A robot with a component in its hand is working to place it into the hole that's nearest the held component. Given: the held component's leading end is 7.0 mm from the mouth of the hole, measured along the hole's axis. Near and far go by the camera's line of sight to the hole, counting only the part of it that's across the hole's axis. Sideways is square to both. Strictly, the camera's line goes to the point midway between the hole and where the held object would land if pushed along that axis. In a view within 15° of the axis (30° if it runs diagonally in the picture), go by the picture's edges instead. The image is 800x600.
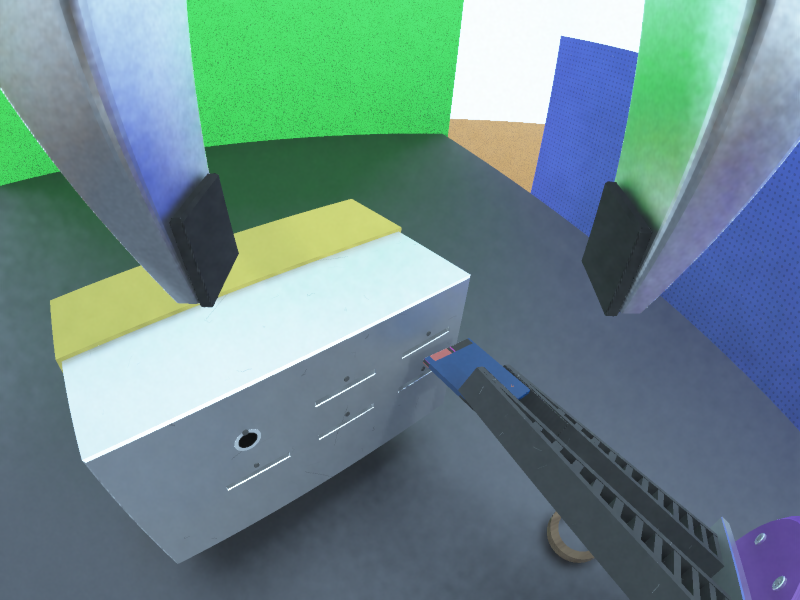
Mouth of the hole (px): (426, 341)
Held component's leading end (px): (446, 349)
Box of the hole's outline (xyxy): [402, 326, 449, 358]
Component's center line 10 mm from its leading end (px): (465, 366)
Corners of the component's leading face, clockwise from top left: (423, 358), (468, 337), (467, 341), (422, 362)
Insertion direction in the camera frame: [-0.67, -0.47, 0.58]
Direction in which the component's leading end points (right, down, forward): [-0.63, -0.53, 0.57]
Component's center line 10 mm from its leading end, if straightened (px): (466, 364)
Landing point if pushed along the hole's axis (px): (433, 339)
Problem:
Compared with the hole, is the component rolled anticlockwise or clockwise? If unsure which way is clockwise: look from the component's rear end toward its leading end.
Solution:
Clockwise
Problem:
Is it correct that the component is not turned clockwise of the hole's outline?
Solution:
No
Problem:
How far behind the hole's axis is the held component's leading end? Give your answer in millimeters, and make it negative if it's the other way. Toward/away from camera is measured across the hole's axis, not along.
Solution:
2.8
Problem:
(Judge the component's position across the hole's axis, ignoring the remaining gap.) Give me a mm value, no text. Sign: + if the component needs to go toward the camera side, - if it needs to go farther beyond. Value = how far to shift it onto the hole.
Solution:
2.8
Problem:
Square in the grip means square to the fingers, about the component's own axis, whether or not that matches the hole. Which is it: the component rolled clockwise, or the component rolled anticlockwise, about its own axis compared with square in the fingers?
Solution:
Anticlockwise
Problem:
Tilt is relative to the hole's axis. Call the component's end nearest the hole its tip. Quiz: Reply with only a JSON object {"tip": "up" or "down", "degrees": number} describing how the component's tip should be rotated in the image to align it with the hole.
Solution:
{"tip": "down", "degrees": 4}
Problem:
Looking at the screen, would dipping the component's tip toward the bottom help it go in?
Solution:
Yes
